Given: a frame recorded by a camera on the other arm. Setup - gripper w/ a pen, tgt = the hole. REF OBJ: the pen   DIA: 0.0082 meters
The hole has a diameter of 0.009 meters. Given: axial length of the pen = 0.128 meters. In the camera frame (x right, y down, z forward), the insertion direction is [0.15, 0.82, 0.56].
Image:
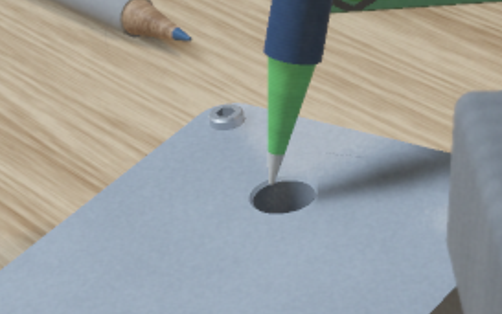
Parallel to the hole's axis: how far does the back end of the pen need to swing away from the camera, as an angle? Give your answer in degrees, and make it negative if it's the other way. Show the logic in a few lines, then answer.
If it were straight, the pen would be seen about 58° from end-on
It's seen about 70° from end-on
Its back end leans 70 - 58 = 12° away from the camera, so its leading end points towards the camera
Answer: -12

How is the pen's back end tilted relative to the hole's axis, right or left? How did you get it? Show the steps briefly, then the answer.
Leading end at [271, 183]
20 mm back along its center line: [294, 47]
If it were straight, that would be at [250, 58]
The difference has a component of 44.9 px right
At about 7.4 px/mm, that's 44.9 / 7.4 = 6.1 mm
Its back end leans asin(6.1 / 20) = 18° that way, so its leading end points left
Answer: Right

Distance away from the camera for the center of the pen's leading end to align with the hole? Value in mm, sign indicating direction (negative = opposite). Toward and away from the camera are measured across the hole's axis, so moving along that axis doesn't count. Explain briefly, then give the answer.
Leading end at [271, 183], hole at [283, 194]
Gap along the axis ≈ 3.5 mm
Pushed straight in, it lands at [274, 204]
Its miss has a component of 8.2 px towards the camera
Scale that way ≈ 3.74 px/mm
Offset = 8.2 / 3.74 = 2.2 mm
Answer: 2.2
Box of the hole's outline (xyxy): [252, 177, 314, 211]
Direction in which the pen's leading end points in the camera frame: [-0.15, 0.91, 0.38]
